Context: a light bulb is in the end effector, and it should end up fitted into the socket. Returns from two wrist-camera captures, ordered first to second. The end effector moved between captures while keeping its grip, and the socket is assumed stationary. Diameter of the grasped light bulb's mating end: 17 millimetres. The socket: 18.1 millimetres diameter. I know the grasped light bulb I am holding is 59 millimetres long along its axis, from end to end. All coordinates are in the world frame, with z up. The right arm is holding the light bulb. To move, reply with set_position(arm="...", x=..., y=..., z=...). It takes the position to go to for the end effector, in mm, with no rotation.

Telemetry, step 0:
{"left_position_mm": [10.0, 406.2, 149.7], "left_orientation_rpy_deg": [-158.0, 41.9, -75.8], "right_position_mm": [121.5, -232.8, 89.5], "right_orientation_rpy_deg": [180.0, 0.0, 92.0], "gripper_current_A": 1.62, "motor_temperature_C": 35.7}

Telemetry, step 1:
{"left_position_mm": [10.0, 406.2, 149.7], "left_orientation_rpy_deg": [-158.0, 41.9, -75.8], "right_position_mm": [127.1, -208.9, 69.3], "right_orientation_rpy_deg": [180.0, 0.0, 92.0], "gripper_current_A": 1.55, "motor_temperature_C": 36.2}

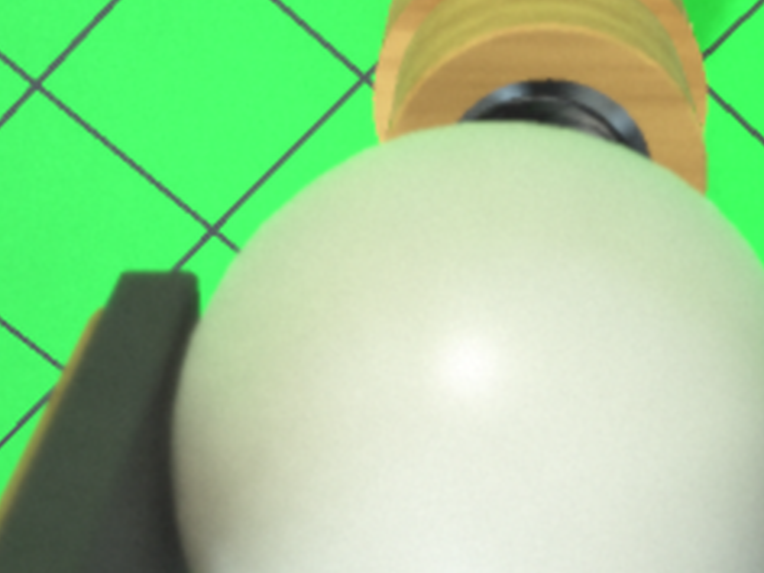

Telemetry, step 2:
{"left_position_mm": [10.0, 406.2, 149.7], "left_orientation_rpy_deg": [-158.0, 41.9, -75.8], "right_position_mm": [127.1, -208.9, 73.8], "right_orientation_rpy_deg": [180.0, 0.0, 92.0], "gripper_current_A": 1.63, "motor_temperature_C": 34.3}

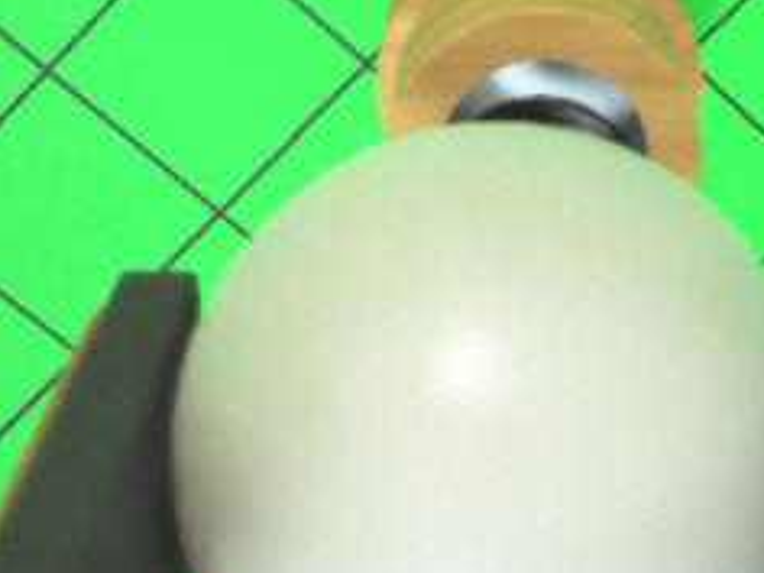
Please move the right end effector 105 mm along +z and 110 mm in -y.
set_position(arm="right", x=127.1, y=-318.9, z=178.8)

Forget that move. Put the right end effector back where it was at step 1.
set_position(arm="right", x=127.1, y=-208.9, z=69.3)
